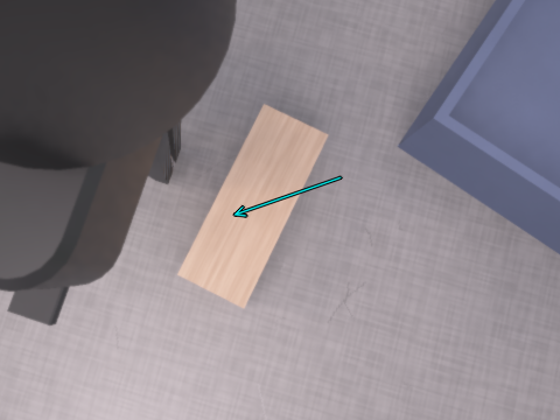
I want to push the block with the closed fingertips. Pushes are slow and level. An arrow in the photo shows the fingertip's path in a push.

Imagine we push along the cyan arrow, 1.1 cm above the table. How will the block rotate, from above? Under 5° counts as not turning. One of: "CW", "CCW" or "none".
CCW
